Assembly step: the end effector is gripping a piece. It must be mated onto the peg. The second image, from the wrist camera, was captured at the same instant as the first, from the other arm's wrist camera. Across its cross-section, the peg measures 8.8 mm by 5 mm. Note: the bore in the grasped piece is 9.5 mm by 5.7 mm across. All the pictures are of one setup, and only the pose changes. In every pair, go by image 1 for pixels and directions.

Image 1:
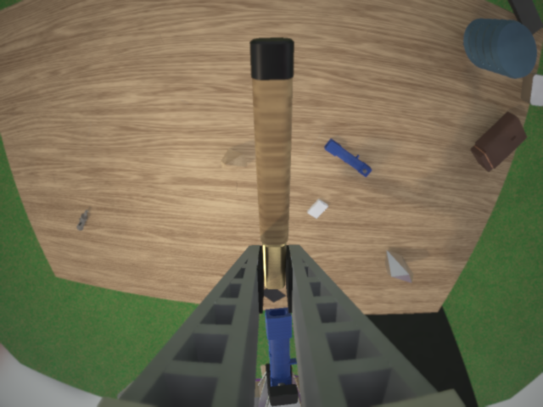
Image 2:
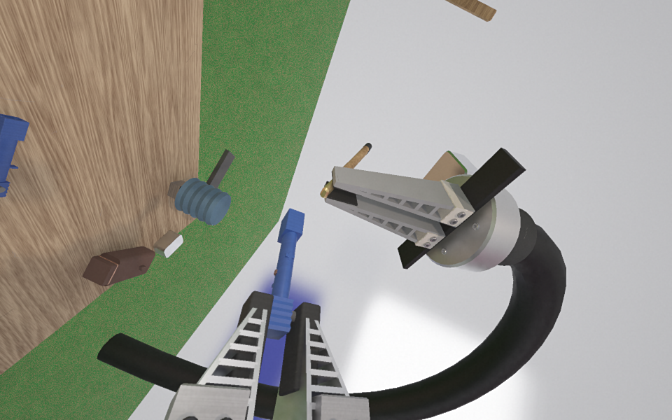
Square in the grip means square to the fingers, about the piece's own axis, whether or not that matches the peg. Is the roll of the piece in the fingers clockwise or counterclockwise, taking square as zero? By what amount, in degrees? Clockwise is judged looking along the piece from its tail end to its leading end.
0°
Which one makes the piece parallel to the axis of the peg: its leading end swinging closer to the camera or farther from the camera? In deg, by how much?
26° closer
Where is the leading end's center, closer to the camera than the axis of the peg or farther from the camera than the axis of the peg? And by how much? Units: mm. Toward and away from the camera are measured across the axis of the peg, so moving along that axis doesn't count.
4 mm farther
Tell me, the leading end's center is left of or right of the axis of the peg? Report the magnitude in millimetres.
1 mm right
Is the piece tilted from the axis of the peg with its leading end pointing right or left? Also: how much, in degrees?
2° left
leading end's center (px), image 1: (278, 312)

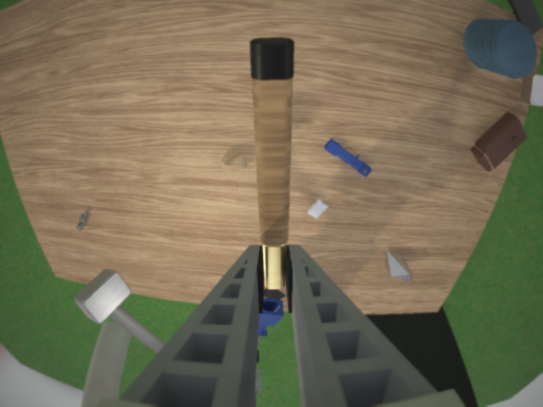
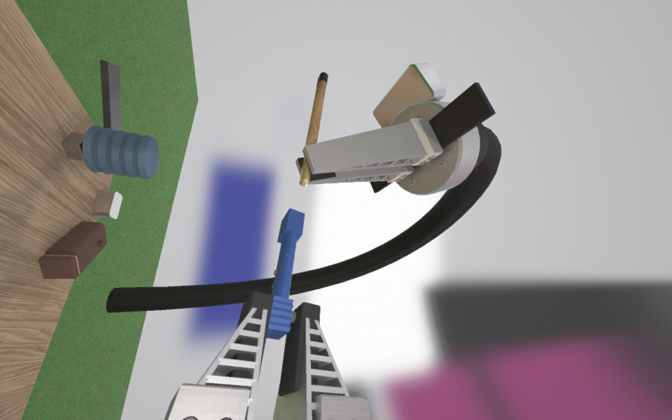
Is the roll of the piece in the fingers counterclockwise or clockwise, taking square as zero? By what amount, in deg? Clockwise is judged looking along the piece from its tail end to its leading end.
0°
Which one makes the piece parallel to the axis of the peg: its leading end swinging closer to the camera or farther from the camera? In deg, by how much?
4° farther
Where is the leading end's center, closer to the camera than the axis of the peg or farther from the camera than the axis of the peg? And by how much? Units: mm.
3 mm farther
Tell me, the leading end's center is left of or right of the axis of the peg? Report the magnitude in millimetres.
2 mm left
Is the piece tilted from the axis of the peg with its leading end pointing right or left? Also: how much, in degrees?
20° right
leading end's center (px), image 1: (271, 306)

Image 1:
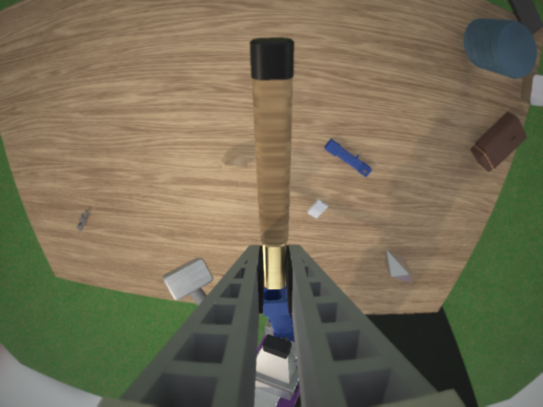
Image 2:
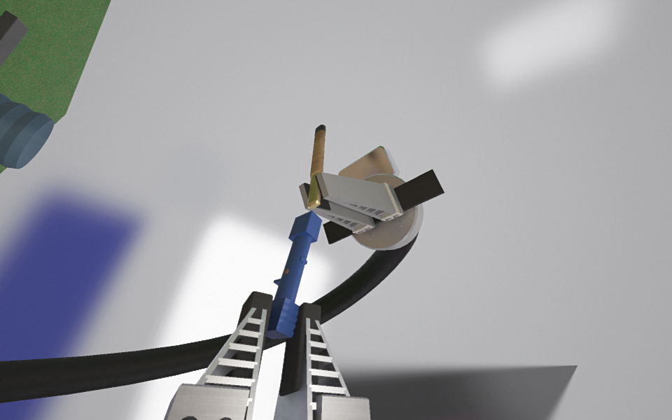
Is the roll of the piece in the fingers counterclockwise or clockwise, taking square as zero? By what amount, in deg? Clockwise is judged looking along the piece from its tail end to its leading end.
23° clockwise
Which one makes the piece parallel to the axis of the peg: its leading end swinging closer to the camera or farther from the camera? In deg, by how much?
5° farther
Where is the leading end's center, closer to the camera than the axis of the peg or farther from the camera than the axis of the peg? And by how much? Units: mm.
4 mm farther
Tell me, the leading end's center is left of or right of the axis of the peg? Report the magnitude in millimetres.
1 mm left
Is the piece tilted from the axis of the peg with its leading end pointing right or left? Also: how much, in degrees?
7° left
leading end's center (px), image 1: (272, 294)

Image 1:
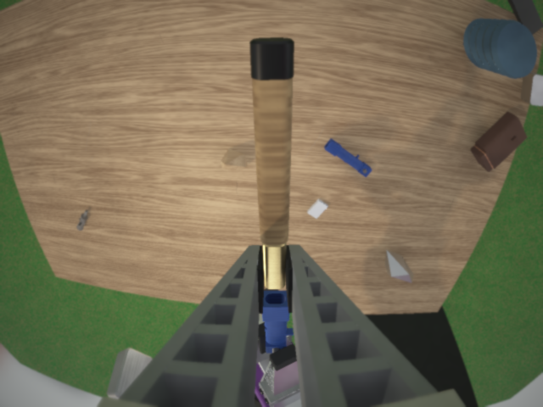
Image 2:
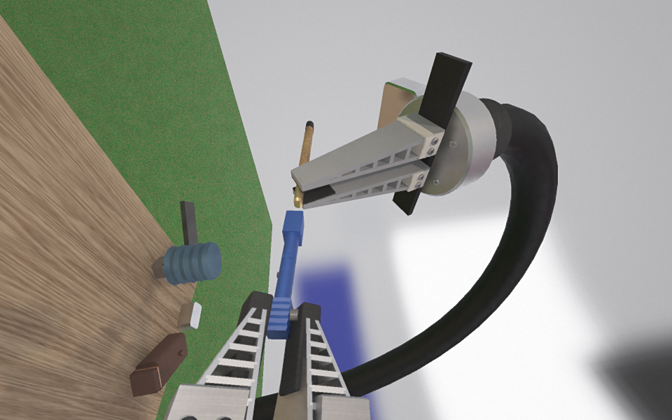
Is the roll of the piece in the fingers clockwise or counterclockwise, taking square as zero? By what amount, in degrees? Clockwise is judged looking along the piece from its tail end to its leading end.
27° counterclockwise
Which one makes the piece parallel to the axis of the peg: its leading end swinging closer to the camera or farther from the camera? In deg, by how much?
0°
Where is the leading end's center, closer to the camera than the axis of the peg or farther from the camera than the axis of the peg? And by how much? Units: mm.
0 mm
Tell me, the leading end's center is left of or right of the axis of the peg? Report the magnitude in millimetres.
0 mm
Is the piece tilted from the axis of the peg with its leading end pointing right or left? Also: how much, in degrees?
0°
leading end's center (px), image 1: (275, 298)

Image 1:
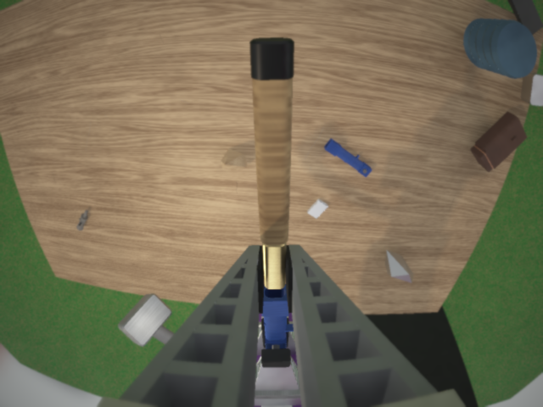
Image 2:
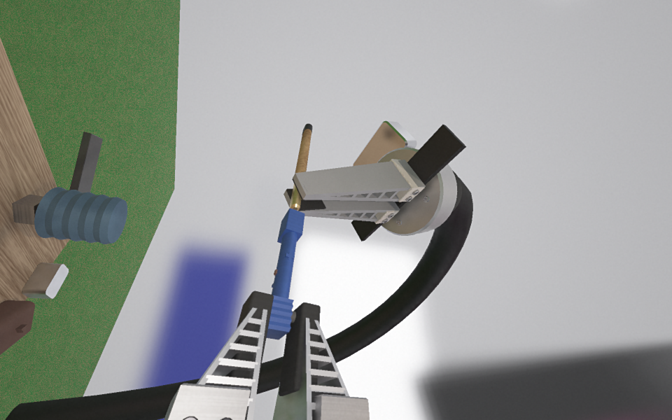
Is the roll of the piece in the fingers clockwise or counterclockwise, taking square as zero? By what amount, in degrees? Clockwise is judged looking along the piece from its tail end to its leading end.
0°
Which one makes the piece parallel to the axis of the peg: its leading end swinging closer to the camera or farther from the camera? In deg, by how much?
0°
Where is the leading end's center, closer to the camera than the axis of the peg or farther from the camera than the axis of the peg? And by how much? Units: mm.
0 mm
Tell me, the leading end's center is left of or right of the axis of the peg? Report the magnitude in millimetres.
0 mm
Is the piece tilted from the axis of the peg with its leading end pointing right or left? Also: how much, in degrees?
0°
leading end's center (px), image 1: (275, 292)
